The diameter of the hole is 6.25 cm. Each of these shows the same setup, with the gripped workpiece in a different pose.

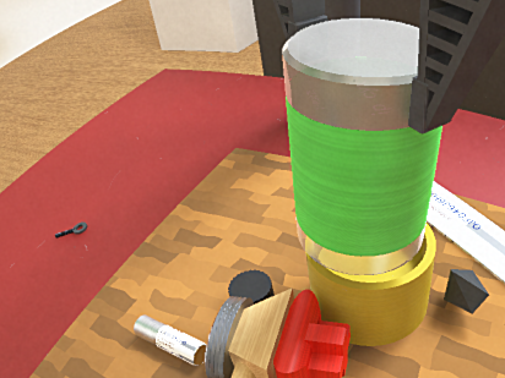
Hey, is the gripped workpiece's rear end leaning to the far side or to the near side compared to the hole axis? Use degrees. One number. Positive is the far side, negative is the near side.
-3
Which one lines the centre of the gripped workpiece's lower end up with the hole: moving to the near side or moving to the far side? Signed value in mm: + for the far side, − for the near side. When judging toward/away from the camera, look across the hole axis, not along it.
+21.2
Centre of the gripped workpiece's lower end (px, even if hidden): x=360, y=230

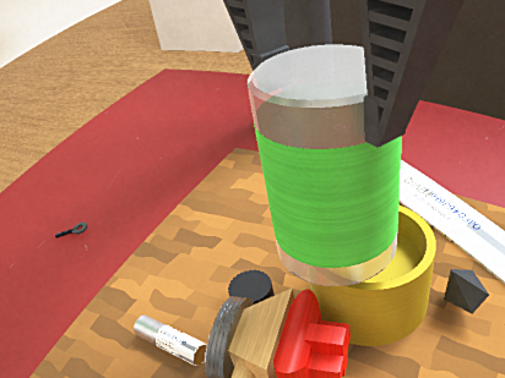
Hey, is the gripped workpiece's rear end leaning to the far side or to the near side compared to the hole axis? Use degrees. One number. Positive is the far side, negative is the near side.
0
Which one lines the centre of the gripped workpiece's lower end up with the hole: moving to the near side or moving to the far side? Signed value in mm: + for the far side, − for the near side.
+15.9
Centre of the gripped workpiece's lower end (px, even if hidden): x=337, y=244

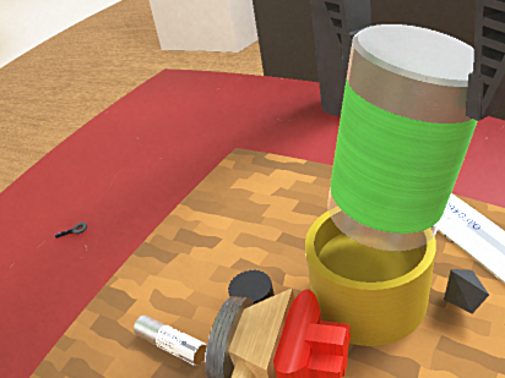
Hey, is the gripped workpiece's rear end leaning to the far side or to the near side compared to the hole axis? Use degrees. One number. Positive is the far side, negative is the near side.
-2
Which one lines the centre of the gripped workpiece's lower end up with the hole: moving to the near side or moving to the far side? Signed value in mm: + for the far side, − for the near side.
-6.0
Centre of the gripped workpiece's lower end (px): x=383, y=212

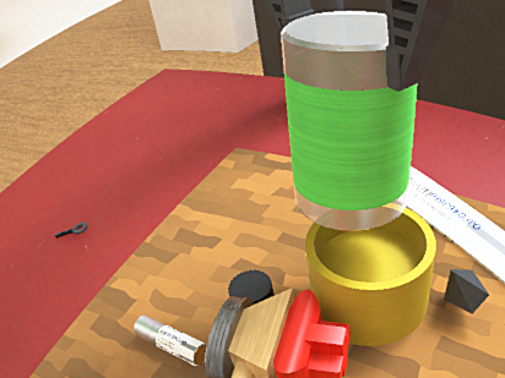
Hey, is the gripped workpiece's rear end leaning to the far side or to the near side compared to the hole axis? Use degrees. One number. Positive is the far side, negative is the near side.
+2
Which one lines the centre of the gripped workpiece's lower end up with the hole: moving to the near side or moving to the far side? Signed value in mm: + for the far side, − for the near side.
-13.6
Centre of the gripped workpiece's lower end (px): x=351, y=197

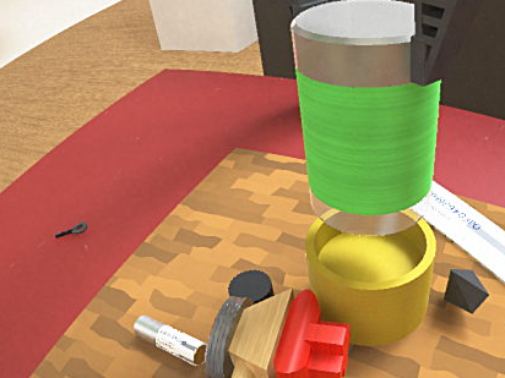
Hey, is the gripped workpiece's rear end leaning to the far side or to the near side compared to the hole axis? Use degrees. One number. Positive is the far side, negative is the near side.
0
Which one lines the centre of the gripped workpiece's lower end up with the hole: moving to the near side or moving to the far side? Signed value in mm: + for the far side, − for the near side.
0.0
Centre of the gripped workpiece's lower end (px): x=370, y=199

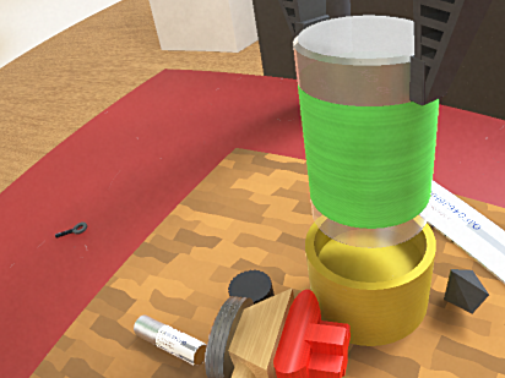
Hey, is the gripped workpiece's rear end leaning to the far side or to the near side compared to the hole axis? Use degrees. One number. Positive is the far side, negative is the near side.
0
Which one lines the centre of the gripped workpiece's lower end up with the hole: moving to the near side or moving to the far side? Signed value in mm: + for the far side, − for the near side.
-0.5
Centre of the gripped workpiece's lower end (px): x=370, y=210

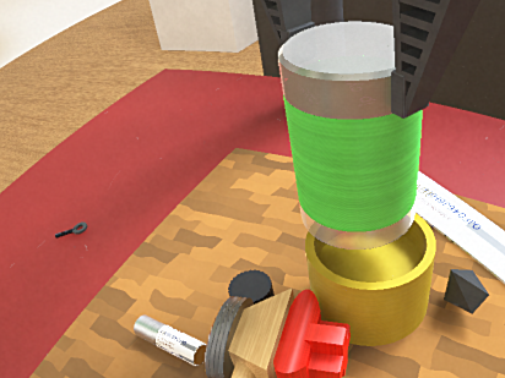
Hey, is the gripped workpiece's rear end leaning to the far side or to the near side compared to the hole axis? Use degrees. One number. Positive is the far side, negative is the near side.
-3
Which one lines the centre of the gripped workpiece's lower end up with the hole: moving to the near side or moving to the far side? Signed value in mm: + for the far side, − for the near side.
-5.5
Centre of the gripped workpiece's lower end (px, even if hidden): x=357, y=211

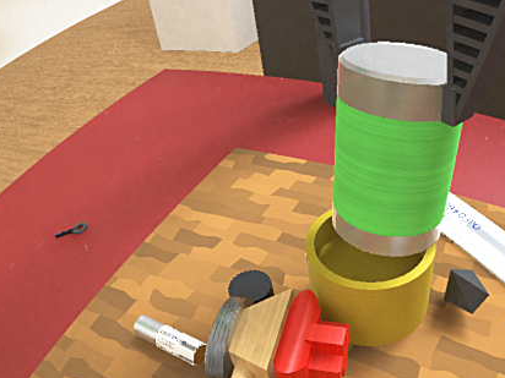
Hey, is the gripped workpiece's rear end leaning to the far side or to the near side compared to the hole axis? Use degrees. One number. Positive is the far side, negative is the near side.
+5
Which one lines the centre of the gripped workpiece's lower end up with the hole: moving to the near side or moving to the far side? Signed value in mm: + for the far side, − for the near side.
-10.0
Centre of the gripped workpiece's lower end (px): x=386, y=224
